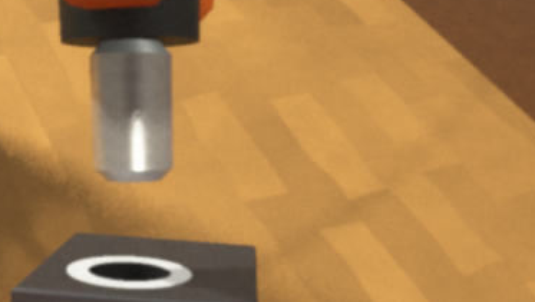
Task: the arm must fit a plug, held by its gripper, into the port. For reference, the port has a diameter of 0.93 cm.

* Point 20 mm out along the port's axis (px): (137, 84)
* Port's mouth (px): (129, 271)
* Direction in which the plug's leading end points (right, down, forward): [0.01, 0.97, 0.25]
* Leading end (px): (133, 180)
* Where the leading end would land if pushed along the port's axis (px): (130, 271)
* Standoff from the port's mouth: 10.1 mm
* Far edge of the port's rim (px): (129, 261)
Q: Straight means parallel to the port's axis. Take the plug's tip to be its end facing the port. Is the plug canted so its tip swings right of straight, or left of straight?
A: Right
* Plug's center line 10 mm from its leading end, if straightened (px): (137, 83)
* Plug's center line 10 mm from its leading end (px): (131, 83)
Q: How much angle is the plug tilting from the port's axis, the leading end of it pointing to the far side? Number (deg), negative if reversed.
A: -3
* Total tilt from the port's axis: 5°
